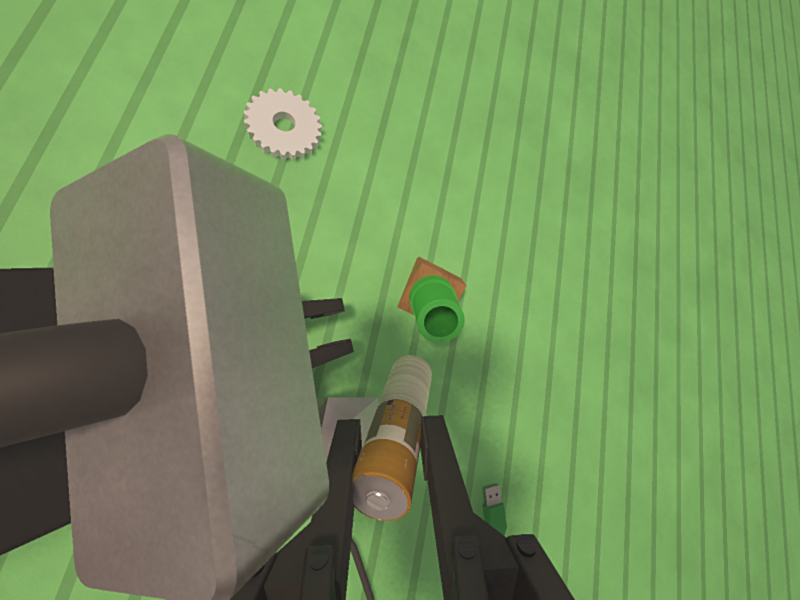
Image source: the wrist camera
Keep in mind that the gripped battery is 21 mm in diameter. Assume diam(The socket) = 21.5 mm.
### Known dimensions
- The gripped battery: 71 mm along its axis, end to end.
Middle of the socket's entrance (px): [441, 321]
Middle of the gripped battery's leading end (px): [411, 372]
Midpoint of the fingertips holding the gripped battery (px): [391, 433]
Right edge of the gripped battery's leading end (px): [431, 370]
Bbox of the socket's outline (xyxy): [423, 306, 458, 337]
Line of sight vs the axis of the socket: 28°
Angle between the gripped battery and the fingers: 13°
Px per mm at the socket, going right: 1.6
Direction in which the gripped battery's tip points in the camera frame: [0.17, -0.34, 0.92]
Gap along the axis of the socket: 36 mm
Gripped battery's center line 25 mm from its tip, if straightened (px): [416, 405]
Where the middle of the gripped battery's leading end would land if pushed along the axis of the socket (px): [407, 338]
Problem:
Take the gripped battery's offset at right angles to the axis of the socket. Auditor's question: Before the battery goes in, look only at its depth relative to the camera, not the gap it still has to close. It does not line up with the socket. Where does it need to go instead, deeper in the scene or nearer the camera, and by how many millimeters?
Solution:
Nearer the camera, 6 mm
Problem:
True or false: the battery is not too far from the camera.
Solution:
False
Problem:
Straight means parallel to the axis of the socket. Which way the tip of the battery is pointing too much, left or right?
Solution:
It points too much to the right.
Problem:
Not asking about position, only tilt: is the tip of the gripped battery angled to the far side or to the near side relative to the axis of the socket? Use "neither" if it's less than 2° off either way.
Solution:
Far side
